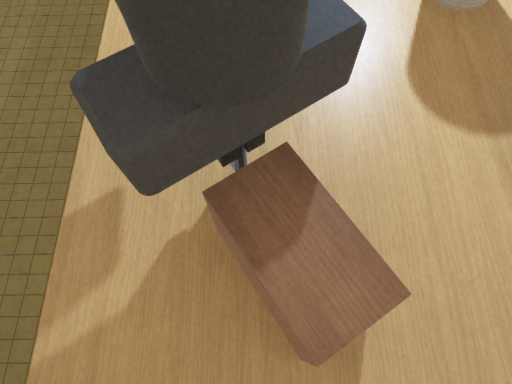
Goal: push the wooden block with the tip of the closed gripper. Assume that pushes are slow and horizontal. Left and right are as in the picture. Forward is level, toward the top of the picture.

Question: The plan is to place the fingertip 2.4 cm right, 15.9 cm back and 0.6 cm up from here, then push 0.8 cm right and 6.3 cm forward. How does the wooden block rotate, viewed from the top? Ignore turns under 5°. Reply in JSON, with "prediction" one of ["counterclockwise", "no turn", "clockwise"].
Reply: {"prediction": "counterclockwise"}
